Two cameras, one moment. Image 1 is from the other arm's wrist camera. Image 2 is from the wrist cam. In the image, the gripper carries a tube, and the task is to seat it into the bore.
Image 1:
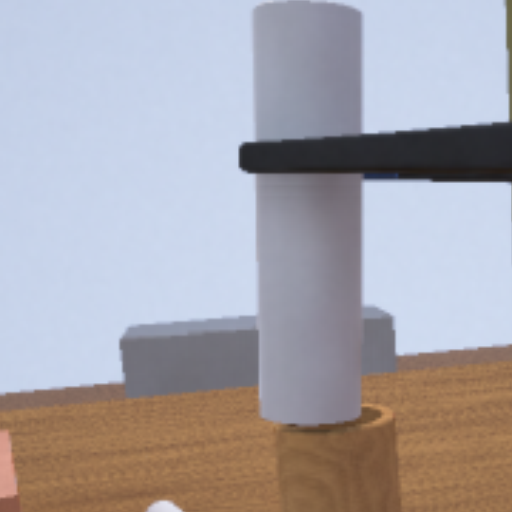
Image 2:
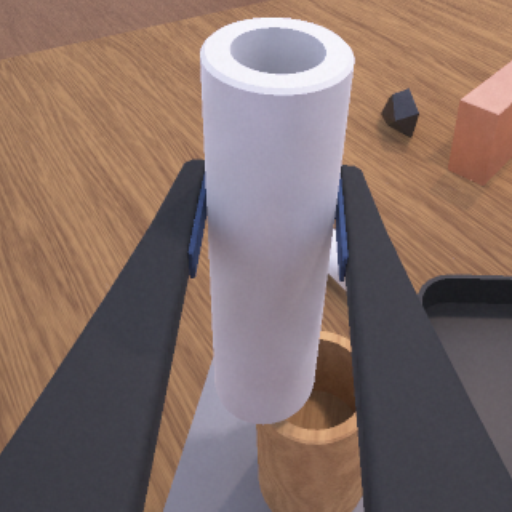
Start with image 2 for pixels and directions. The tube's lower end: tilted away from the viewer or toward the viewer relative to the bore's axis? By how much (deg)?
3° away

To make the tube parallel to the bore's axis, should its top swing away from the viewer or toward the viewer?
Away

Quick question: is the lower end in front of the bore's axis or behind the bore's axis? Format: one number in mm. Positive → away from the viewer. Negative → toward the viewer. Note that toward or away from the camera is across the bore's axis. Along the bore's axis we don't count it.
-0.4

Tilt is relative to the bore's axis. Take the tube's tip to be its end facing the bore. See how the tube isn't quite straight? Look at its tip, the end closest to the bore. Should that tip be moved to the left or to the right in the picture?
Right

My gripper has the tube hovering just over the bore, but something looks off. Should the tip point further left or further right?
Further right.

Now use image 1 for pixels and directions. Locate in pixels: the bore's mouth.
(334, 416)

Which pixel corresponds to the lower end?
(311, 413)

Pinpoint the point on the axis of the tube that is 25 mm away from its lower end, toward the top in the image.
(310, 283)

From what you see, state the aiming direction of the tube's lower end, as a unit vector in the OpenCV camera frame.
[-0.01, 0.98, 0.20]

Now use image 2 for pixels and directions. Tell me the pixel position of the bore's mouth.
(316, 381)

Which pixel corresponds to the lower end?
(265, 374)

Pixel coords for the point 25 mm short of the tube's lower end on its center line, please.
(268, 292)

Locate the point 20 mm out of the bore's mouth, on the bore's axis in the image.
(319, 314)

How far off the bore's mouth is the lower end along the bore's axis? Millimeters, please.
3.3 mm

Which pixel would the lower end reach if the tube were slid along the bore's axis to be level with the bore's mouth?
(265, 384)

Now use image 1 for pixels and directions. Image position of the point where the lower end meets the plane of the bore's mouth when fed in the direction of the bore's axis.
(312, 429)
